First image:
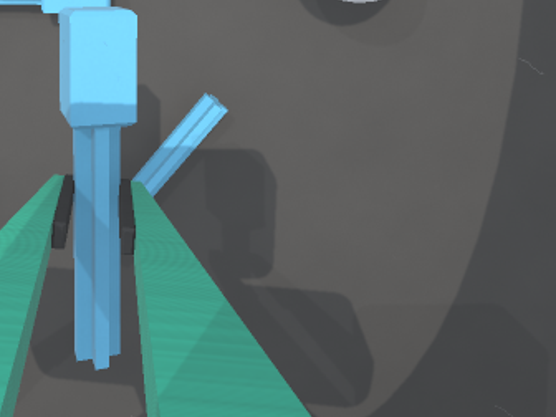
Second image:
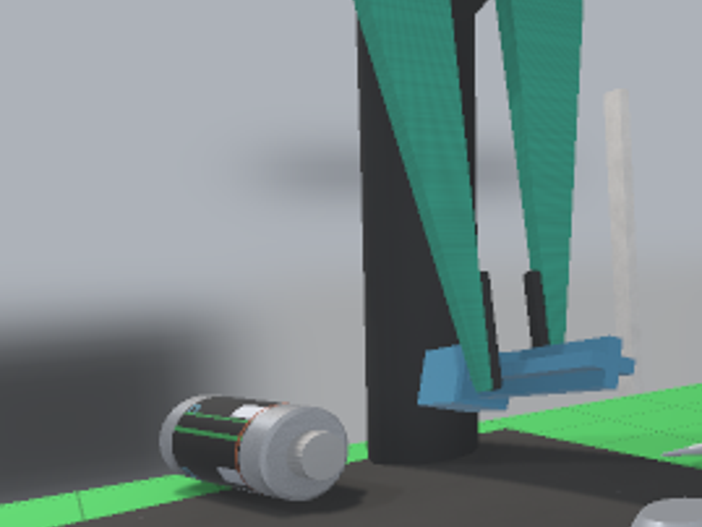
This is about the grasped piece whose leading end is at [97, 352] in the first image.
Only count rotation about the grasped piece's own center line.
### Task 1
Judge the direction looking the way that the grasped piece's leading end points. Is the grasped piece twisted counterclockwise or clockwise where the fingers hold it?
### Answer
Counterclockwise
